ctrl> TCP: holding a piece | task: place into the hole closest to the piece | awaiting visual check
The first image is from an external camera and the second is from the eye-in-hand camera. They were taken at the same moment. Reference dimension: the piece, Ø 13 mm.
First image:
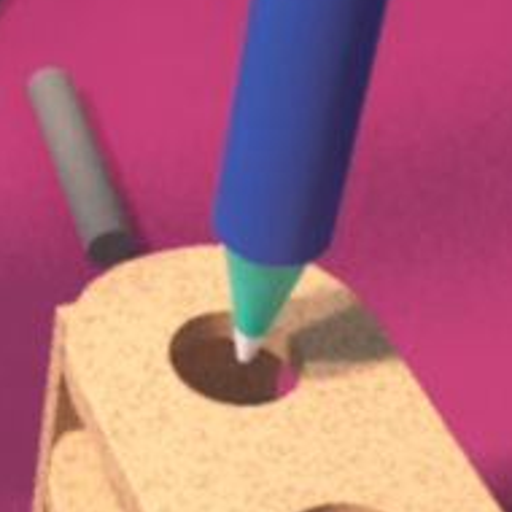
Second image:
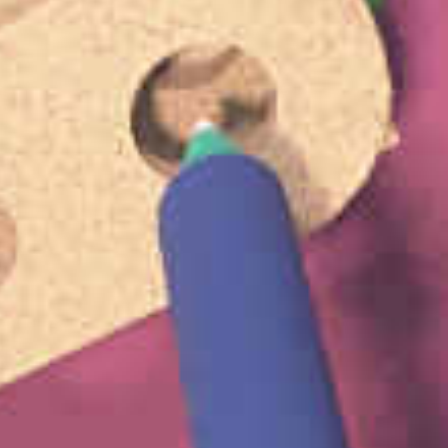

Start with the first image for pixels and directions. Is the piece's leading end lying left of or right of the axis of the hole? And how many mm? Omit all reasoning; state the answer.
right, 0.9 mm
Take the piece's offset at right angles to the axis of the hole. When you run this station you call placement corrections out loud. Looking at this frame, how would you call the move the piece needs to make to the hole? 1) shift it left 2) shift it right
1
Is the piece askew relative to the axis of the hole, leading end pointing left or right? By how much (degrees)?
0°
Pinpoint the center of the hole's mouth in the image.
(236, 357)
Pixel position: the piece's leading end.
(244, 357)
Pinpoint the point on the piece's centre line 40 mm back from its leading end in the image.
(304, 66)
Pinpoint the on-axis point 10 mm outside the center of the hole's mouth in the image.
(249, 291)
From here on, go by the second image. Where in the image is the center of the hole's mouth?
(203, 115)
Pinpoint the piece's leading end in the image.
(203, 124)
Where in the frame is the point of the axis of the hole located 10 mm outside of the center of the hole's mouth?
(213, 160)
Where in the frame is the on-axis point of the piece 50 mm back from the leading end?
(256, 385)
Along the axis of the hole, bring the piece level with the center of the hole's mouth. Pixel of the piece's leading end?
(203, 123)
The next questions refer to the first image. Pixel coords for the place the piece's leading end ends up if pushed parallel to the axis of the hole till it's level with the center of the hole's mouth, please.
(244, 358)
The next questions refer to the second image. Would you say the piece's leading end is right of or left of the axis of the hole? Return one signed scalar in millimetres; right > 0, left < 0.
-0.2
